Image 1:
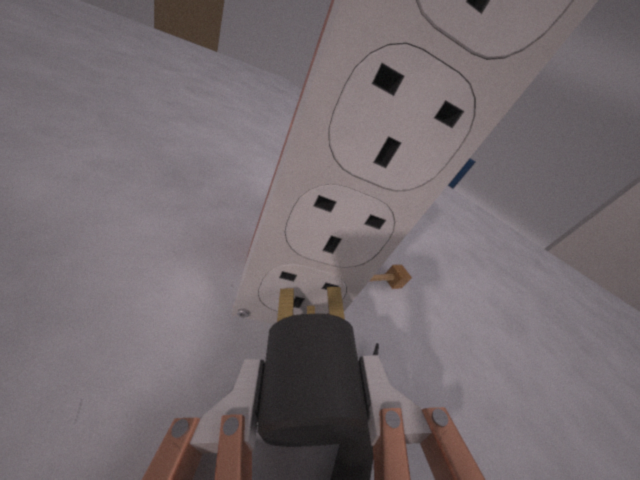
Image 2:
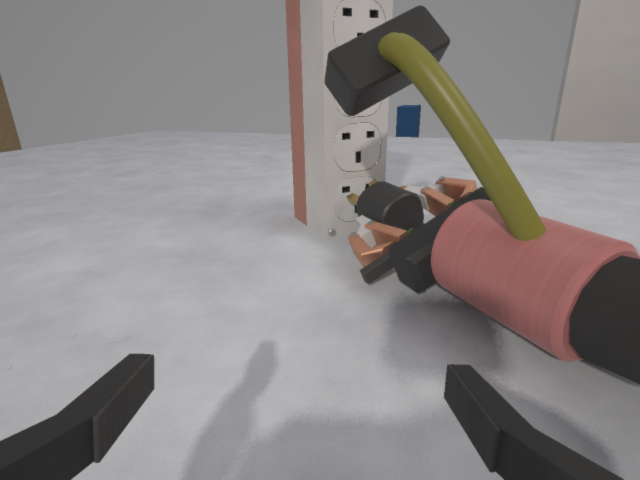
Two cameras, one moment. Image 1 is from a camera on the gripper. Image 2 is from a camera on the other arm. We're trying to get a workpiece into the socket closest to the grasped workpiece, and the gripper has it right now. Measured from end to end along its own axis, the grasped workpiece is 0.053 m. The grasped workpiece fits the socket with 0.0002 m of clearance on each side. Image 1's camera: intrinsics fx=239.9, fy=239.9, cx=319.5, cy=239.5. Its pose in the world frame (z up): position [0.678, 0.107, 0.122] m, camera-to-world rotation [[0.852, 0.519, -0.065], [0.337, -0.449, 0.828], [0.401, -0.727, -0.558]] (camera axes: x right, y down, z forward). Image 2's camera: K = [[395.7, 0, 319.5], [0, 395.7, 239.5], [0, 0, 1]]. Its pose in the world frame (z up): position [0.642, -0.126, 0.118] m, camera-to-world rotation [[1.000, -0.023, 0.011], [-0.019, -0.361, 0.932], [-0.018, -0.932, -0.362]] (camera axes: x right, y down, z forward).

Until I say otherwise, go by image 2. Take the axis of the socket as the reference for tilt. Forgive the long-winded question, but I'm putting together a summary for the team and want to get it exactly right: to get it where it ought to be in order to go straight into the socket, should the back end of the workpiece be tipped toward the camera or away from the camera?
Toward

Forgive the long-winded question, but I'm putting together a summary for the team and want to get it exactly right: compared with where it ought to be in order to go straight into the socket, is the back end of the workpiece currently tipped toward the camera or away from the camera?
Away

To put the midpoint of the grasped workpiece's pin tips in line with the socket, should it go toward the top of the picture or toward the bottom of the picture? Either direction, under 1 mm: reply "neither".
Down

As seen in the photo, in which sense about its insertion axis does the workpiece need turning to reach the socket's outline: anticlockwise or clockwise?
clockwise

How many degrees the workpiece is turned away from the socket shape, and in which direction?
23° counterclockwise

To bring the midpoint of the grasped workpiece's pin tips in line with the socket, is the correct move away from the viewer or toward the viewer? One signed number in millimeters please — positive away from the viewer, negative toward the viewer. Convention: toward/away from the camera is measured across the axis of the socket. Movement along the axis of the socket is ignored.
-3.9

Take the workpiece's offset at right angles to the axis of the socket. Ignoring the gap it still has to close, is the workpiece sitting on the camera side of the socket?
No
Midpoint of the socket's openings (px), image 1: (302, 293)
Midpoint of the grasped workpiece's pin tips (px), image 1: (310, 300)
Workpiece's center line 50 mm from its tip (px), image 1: (313, 424)
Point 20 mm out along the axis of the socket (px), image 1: (302, 330)
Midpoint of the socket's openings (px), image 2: (357, 199)
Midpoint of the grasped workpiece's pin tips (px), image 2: (364, 199)
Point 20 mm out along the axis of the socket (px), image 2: (370, 204)
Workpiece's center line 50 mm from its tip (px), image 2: (401, 218)
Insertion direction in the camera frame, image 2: [-0.43, -0.32, 0.84]
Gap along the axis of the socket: 3.1 mm
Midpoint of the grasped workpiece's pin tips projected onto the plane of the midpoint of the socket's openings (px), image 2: (362, 198)
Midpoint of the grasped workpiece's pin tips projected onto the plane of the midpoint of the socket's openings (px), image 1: (310, 295)

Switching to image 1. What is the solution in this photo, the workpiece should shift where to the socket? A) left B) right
A

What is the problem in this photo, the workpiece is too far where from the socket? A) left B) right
B
